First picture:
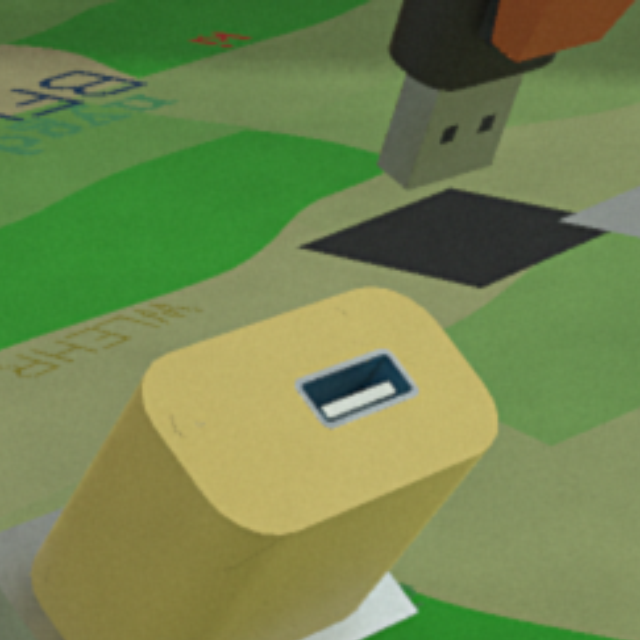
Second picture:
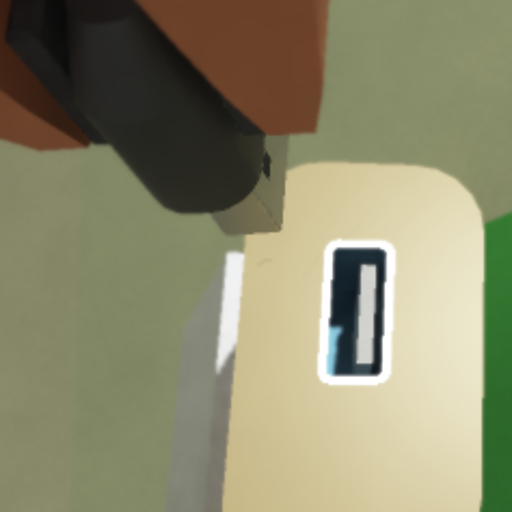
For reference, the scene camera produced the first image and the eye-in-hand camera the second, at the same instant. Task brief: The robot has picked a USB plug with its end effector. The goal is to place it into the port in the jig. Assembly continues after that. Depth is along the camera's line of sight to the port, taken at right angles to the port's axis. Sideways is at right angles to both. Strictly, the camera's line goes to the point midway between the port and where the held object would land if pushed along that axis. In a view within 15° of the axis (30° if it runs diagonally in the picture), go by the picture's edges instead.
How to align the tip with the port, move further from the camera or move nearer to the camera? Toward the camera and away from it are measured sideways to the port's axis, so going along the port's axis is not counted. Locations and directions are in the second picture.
nearer
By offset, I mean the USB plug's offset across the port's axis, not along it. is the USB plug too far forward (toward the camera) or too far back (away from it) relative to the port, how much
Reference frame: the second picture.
too far back, 4 mm
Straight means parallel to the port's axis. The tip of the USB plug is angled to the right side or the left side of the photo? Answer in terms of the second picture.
It is angled to the right side.
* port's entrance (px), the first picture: (357, 387)
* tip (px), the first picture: (434, 166)
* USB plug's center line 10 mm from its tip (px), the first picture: (465, 76)
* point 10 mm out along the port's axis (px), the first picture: (401, 327)
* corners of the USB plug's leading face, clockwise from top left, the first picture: (374, 165), (460, 141), (491, 167), (406, 193)
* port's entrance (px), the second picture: (357, 310)
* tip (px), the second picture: (259, 166)
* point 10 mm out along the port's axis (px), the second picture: (363, 273)
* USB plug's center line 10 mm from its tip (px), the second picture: (223, 111)
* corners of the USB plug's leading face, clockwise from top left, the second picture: (237, 102), (292, 98), (282, 233), (224, 237)
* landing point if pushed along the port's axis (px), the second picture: (258, 261)
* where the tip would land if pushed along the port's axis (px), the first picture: (338, 307)
